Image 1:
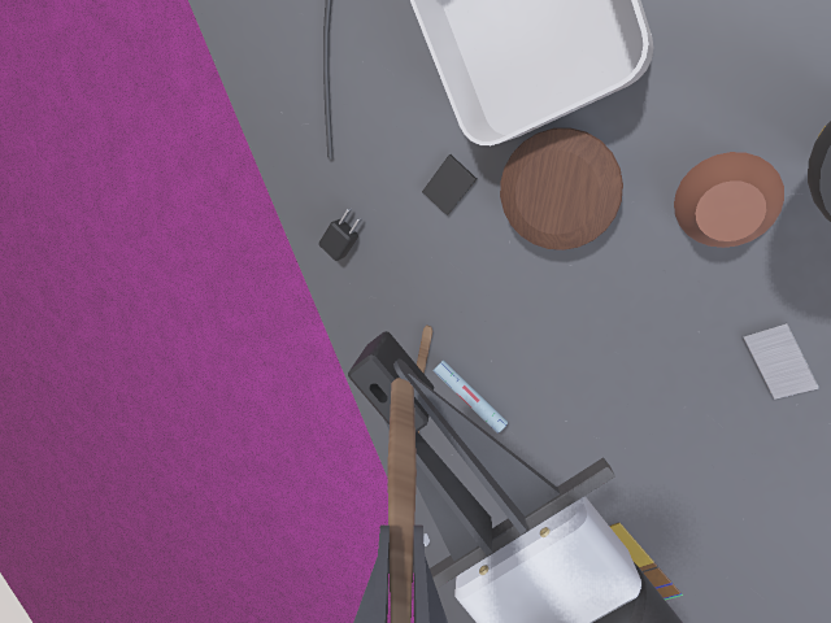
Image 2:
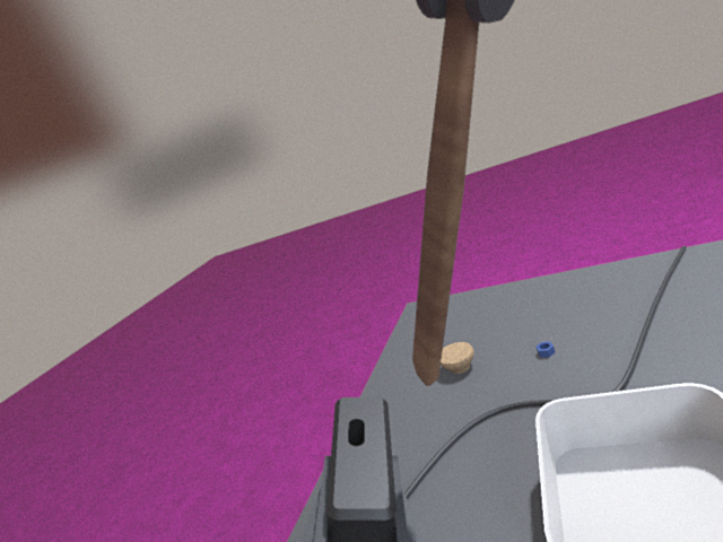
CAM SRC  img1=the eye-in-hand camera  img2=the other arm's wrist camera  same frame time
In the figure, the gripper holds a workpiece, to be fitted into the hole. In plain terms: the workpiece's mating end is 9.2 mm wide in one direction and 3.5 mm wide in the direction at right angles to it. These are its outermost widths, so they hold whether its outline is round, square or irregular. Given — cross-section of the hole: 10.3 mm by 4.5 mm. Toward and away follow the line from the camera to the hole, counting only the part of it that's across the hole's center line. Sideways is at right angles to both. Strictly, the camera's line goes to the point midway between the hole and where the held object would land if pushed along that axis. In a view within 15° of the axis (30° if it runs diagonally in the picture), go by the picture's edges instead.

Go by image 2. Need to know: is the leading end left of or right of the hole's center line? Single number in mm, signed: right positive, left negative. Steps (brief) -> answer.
Leading end at [424, 378], hole at [356, 431]
Gap along the axis ≈ 16.9 mm
Pushed straight in, it lands at [420, 429]
Its miss has a component of 64.1 px right
Scale that way ≈ 3.7 px/mm
Offset = 64.1 / 3.7 = 17.3 mm
Final answer: +17.3

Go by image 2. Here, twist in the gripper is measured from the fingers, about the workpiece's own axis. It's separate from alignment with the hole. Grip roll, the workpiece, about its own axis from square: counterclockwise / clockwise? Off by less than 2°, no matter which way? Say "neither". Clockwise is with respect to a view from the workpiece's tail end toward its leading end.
Clockwise

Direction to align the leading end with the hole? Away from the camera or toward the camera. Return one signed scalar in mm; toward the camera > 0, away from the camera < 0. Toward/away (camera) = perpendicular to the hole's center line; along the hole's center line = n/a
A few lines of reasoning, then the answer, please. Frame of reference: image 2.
Image 2: leading end at [424, 378], hole at [356, 431]
Image 1: leading end at [402, 381], hole at [378, 393]
Let g be the gap along the axis, d the offset away from image 2's camera, and s the offset to the right in image 2
s ≈ 17.3 mm
In image 2 it looks 12.8 mm out along the axis: 0.72 g + 0.69 d - 0.06 s = 12.8
In image 1 it looks -8.0 mm out along the axis: 0.4 g - 0.48 d - 0.78 s = -8.0
Solving: g = 16.8 mm, d = 2.5 mm
Final answer: +2.5

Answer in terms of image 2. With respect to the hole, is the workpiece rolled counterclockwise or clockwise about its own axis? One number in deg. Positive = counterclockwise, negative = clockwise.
+28

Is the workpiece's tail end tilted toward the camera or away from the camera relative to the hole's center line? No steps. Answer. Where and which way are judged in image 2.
Toward
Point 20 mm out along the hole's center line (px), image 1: [370, 411]
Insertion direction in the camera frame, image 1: [0.10, -0.21, 0.97]
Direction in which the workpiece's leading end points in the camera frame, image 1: [-0.02, -0.36, 0.93]
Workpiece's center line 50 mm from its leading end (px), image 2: [442, 202]
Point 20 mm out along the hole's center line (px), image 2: [356, 371]
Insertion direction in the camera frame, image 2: [0.00, 0.91, 0.41]
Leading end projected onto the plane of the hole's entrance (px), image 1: [407, 368]

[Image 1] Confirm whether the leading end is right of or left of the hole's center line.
Right

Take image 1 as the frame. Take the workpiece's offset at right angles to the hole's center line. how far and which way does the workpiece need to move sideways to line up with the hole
7.6 mm left
